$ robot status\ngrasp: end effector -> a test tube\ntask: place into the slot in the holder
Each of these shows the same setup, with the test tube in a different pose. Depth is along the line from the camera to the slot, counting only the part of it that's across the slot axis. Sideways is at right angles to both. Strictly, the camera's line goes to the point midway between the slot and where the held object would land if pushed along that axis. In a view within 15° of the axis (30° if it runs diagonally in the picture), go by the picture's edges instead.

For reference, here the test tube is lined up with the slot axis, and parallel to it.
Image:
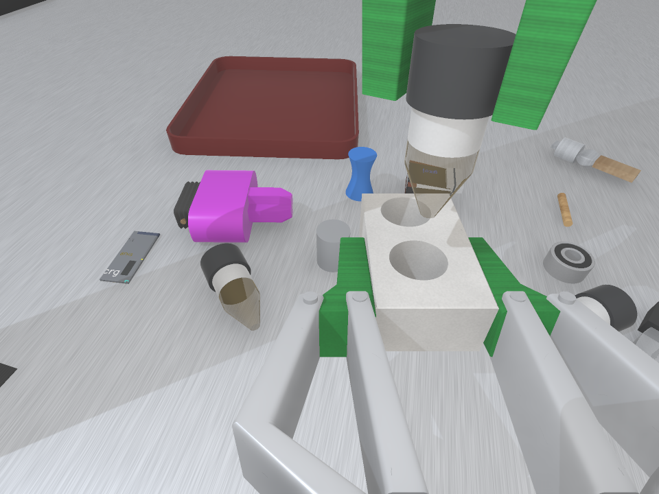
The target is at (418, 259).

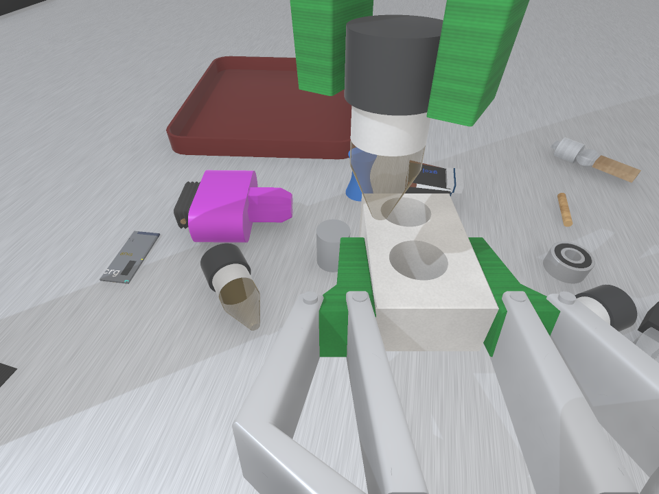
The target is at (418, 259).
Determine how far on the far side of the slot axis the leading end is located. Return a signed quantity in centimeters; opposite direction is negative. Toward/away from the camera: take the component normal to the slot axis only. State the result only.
-0.83
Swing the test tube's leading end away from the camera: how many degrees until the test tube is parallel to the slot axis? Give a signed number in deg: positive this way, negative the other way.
0
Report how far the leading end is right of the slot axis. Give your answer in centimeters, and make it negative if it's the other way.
-1.44
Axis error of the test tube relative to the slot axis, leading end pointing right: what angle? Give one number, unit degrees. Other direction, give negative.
0
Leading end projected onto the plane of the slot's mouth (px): (373, 268)
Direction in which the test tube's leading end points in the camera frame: [0.00, 0.75, 0.66]
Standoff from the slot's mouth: 2.25 cm

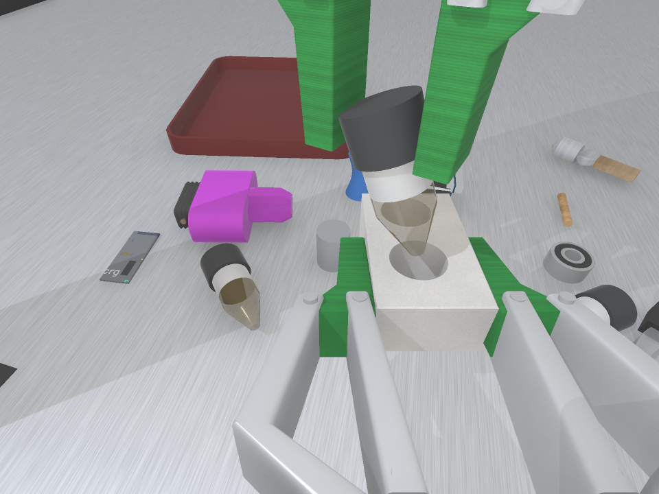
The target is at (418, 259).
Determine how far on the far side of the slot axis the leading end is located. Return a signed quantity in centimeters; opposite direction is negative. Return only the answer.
-0.31
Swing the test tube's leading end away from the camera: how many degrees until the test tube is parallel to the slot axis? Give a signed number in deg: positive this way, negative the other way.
+4
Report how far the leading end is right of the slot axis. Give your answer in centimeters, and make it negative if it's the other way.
-0.09
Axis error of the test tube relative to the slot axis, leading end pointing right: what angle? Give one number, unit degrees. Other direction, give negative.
+21
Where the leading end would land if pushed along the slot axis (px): (414, 264)
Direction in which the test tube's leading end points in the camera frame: [0.32, 0.81, 0.49]
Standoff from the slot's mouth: 0.59 cm

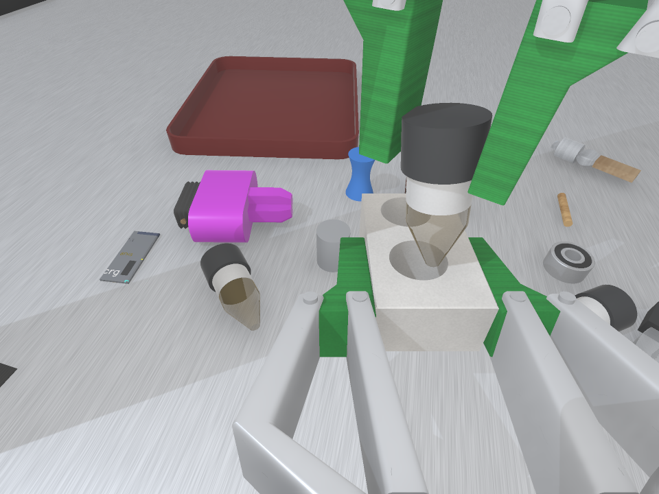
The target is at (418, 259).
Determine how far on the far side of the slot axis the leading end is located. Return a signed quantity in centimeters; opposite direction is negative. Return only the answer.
-0.07
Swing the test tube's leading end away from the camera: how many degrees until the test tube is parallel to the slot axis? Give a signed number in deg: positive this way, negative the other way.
+4
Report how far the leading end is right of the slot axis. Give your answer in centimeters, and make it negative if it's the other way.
+0.50
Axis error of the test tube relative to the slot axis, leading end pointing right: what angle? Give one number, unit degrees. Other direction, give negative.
+7
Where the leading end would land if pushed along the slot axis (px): (432, 263)
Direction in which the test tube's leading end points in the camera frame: [0.09, 0.82, 0.57]
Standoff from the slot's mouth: 0.05 cm

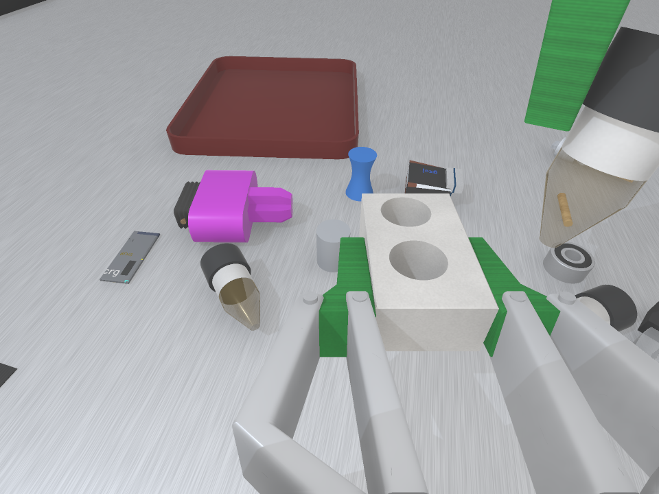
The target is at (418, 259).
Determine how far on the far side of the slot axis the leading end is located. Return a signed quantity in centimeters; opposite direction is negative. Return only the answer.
-0.15
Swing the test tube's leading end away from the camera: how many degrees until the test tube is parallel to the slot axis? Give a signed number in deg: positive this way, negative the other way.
+9
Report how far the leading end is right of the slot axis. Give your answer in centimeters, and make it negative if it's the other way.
+3.41
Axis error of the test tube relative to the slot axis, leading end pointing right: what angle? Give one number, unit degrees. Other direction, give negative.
-8
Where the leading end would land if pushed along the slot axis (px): (521, 296)
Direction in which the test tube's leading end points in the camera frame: [-0.19, 0.78, 0.59]
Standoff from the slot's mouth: 2.24 cm

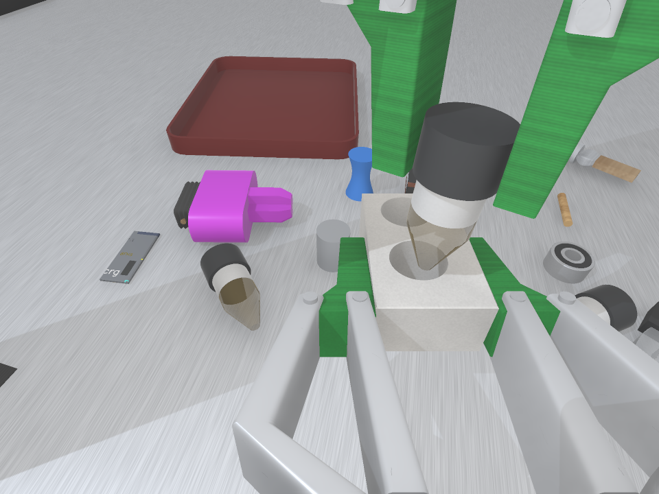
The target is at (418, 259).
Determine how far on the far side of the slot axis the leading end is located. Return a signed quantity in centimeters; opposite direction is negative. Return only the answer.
-0.54
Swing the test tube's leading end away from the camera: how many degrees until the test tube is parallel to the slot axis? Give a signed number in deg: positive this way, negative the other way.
-1
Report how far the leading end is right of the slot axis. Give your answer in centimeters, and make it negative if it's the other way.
+0.26
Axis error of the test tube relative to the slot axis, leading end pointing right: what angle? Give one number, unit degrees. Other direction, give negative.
-4
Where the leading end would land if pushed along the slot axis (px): (423, 271)
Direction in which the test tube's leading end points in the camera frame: [-0.06, 0.72, 0.69]
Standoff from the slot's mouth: 0.28 cm

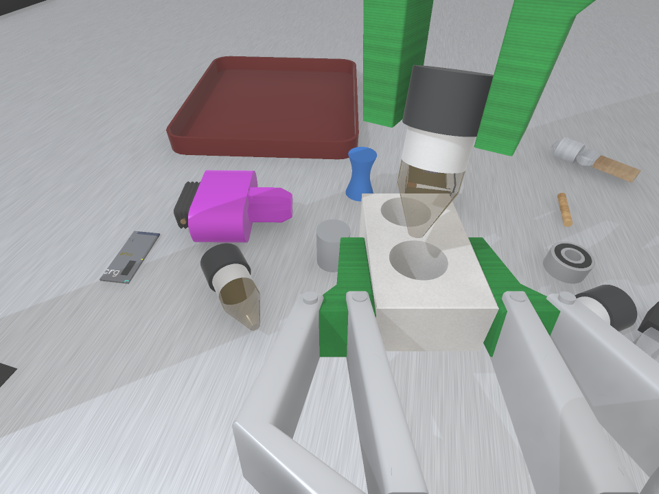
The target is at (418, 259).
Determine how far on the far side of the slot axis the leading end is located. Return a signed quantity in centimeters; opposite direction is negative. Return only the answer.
+0.06
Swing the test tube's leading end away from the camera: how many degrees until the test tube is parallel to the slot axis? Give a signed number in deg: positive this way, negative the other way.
+14
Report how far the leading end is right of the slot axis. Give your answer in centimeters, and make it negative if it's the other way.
-0.25
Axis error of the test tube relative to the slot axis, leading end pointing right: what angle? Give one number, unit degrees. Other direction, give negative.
-2
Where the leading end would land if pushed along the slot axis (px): (411, 256)
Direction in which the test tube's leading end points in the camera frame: [-0.11, 0.87, 0.48]
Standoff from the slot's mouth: 1.00 cm

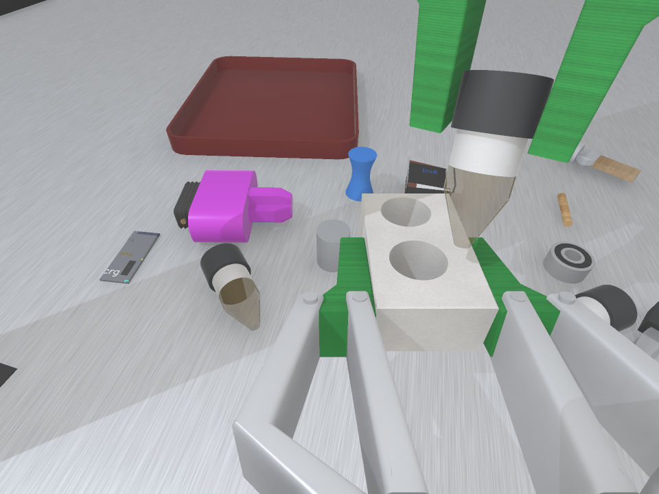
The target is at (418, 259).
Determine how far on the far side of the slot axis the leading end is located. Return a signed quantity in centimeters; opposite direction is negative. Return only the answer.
-0.01
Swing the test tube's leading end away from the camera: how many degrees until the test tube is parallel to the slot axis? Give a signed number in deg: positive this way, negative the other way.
+21
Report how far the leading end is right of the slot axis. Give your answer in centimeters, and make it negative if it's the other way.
+1.25
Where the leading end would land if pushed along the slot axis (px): (454, 268)
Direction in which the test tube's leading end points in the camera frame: [-0.12, 0.92, 0.36]
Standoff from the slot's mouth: 1.03 cm
